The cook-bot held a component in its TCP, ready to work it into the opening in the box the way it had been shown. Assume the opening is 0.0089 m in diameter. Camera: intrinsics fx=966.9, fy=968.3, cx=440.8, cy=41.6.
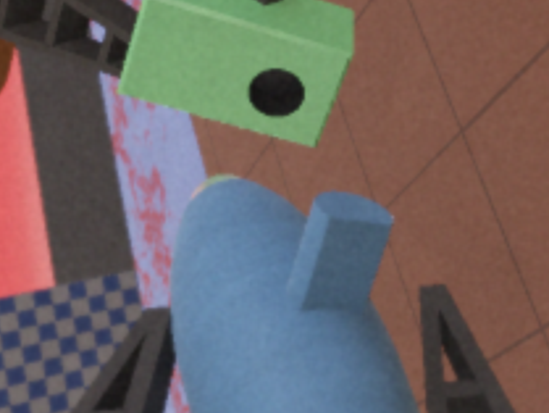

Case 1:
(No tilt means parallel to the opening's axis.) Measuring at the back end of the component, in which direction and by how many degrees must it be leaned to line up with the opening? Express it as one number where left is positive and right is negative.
+16°
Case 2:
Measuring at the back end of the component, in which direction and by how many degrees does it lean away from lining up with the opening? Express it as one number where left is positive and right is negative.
-16°
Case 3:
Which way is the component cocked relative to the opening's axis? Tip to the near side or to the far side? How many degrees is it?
far side, 11°
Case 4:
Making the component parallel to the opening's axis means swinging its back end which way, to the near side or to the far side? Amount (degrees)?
far side, 11°
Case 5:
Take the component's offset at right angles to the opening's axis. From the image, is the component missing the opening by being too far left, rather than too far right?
Yes
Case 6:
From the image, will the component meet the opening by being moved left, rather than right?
No
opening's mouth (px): (276,93)
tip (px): (220,200)
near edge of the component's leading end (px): (223,174)
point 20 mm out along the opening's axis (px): (266,167)
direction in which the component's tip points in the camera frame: [-0.39, -0.32, 0.87]
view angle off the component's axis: 30°
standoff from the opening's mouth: 27 mm
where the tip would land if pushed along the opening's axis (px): (241,94)
